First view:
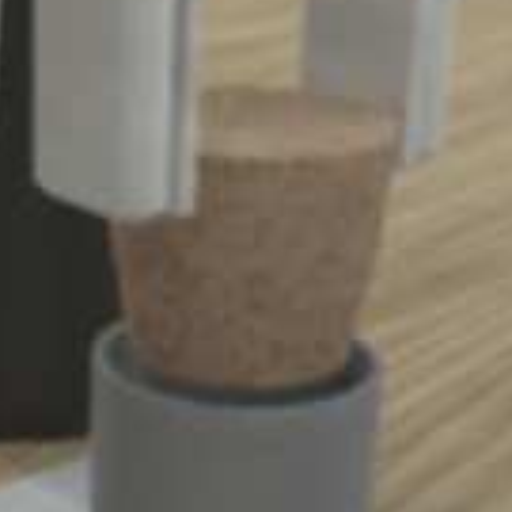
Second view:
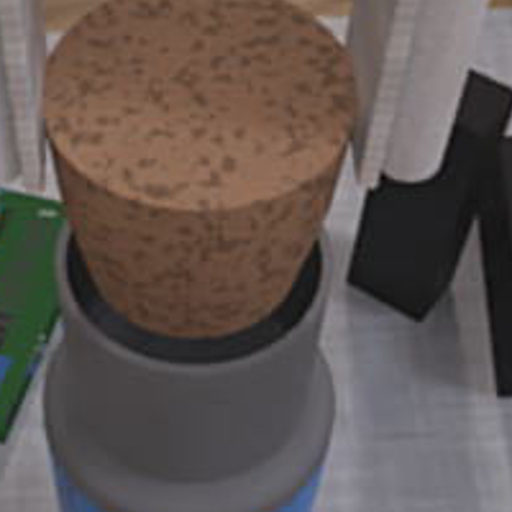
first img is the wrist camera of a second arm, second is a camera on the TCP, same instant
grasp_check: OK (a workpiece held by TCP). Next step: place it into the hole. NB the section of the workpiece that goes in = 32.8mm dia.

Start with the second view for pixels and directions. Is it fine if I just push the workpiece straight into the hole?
Yes. It's lined up and straight, so slide it straight in.
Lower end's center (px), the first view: (239, 345)
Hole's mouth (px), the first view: (239, 355)
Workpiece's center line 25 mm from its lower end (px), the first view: (250, 147)
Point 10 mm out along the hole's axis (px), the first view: (243, 279)
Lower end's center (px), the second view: (193, 250)
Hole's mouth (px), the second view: (193, 256)
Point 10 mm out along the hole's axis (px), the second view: (195, 206)
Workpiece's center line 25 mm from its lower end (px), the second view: (198, 110)
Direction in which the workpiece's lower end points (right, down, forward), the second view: [0.01, 0.52, 0.85]
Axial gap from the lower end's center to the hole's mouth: 1 mm
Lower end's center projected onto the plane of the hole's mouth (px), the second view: (193, 257)
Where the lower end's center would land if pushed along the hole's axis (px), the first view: (239, 355)
